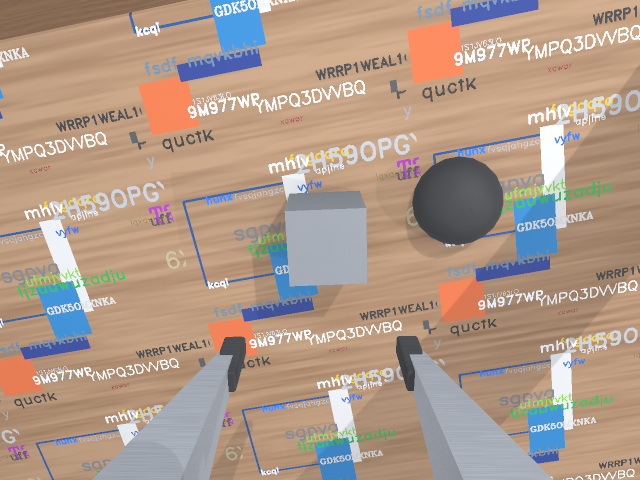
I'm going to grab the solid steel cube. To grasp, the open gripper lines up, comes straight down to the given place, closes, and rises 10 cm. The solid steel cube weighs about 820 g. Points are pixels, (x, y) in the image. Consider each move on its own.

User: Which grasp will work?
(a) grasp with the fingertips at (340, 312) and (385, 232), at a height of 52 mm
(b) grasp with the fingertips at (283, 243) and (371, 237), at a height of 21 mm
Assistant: (b)

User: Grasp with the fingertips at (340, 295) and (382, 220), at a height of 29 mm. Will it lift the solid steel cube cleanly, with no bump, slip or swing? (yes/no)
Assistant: no

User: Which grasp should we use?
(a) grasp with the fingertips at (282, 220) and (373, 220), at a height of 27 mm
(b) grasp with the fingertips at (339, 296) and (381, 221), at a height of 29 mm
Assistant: (a)

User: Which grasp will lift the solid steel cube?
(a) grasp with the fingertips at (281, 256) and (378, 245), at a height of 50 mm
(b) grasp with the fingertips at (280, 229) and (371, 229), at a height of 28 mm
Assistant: (b)

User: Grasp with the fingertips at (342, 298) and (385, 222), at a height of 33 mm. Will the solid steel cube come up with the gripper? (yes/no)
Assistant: no

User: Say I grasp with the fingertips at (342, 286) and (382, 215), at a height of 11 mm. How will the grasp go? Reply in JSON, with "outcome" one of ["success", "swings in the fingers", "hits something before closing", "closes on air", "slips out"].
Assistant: {"outcome": "slips out"}

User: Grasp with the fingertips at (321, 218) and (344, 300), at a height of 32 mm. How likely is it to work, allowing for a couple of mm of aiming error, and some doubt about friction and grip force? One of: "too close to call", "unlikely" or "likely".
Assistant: unlikely

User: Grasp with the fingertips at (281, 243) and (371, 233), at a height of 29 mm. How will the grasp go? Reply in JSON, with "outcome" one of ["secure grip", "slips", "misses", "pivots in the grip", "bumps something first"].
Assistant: {"outcome": "secure grip"}

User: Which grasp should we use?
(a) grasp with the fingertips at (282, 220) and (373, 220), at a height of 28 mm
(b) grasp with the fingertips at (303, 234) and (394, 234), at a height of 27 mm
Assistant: (a)
